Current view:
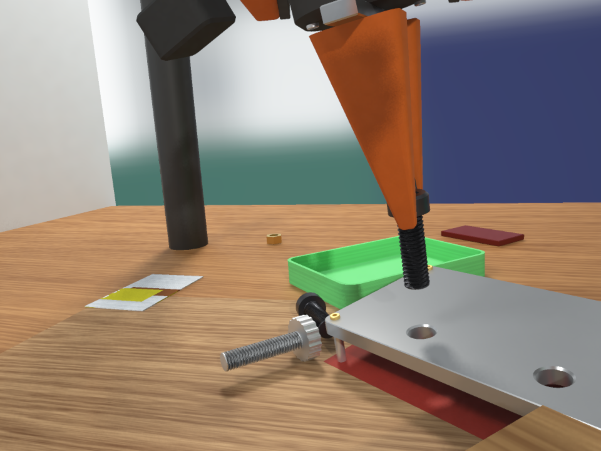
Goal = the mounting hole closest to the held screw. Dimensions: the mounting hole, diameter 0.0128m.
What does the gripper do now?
Shift the held screw 4 mm toward the viewer. Then guide it straight in.
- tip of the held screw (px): (417, 284)
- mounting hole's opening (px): (421, 331)
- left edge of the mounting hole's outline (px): (407, 332)
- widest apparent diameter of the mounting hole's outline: 28 px
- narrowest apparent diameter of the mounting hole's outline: 13 px
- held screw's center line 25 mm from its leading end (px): (411, 234)
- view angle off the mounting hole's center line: 62°
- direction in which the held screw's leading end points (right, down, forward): [0.16, 0.95, 0.27]
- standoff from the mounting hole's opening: 22 mm
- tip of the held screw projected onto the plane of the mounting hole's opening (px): (421, 327)
